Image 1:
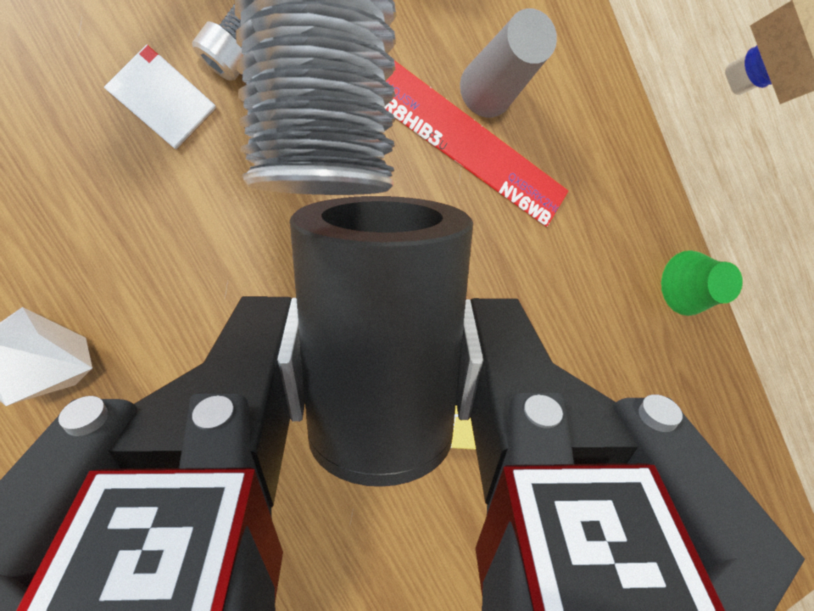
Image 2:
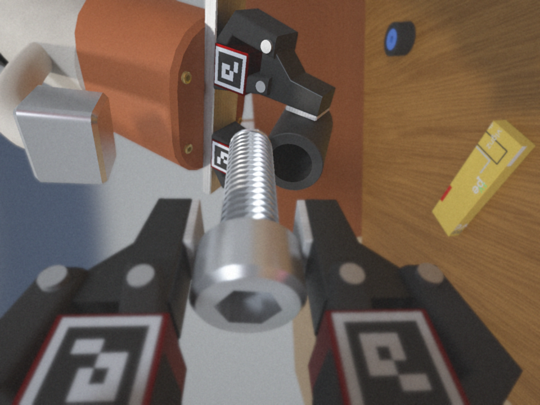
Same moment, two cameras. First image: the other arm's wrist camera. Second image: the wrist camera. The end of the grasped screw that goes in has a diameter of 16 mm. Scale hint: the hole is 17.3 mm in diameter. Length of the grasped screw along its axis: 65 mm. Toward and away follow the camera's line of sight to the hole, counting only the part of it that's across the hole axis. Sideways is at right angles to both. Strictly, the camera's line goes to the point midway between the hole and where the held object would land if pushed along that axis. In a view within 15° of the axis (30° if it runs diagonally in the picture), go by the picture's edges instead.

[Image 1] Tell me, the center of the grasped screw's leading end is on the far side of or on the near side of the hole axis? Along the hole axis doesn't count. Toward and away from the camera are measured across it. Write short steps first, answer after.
Image 1: leading end at (320, 188), hole at (382, 215)
Image 2: leading end at (250, 146), hole at (290, 163)
Let g be the gap along the axis, d the offset away from image 1's camera, and s the offset to the right in image 1
s ≈ -7.4 mm
In image 1 it looks 2.6 mm out along the axis: 0.97 g + 0.25 d + 0.01 s = 2.6
In image 2 it looks -15.9 mm across the axis (right is positive): 0.98 d + 0.19 s = -15.9
Solving: g = 6.6 mm, d = -14.8 mm
Answer: near side

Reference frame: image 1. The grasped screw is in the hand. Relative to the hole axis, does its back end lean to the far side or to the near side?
far side
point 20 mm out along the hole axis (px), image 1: (383, 55)
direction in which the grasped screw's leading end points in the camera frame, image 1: [-0.01, 0.99, 0.15]
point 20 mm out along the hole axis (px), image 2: (278, 192)
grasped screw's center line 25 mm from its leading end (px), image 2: (250, 188)
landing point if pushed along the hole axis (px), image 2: (255, 139)
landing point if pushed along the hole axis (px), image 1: (323, 248)
